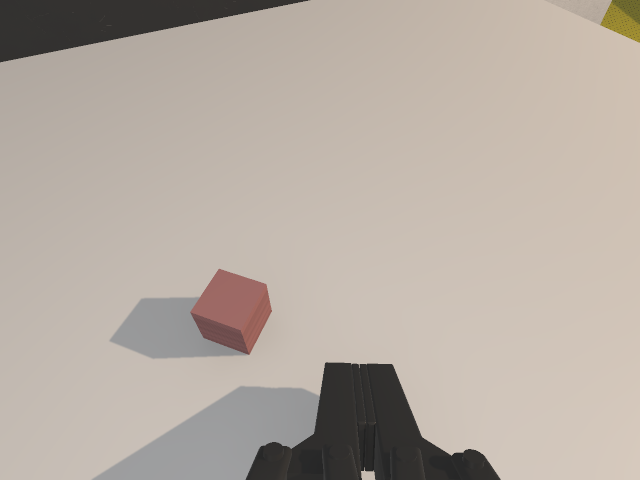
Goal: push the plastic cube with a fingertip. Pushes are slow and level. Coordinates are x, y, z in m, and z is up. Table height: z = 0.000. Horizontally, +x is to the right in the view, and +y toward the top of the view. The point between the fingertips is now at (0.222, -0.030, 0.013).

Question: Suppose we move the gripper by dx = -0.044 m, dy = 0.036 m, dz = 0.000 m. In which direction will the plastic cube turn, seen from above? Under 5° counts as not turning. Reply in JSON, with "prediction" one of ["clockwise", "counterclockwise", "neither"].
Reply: {"prediction": "counterclockwise"}
